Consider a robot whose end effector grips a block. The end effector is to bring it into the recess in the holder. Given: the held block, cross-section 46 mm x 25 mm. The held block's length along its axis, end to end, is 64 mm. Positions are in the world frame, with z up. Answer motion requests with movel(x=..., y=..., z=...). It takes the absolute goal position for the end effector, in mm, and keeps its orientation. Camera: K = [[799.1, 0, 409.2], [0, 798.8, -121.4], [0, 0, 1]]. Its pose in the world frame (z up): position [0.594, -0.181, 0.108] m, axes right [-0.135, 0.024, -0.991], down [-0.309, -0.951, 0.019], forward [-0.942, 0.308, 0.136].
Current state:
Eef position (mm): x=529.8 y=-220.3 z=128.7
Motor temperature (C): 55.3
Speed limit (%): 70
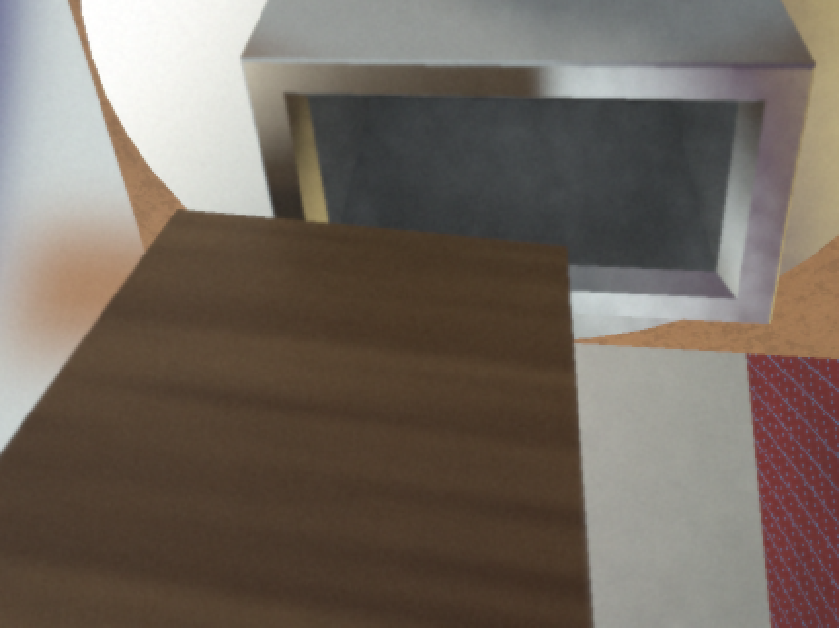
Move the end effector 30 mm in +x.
movel(x=559.8, y=-220.3, z=128.7)
